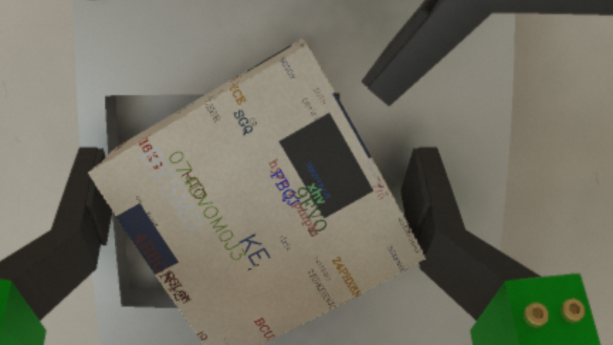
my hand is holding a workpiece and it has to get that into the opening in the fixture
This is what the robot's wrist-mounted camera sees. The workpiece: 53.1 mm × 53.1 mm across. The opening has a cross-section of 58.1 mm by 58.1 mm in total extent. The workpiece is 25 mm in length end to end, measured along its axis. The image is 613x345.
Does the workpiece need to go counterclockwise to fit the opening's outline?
No
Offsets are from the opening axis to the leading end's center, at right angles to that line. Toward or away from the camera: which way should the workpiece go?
Away from the camera
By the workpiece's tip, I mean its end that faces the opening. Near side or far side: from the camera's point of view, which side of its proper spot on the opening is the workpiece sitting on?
Near side
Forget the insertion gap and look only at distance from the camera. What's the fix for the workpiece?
Move it away from the camera.
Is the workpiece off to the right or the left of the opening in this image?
The right
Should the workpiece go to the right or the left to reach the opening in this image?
The left
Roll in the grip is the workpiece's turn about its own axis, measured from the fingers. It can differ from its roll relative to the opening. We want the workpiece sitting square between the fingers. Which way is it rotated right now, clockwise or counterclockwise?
Right now it's rotated counterclockwise, by 30.4°.
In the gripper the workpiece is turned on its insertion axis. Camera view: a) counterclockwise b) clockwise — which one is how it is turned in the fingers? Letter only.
a
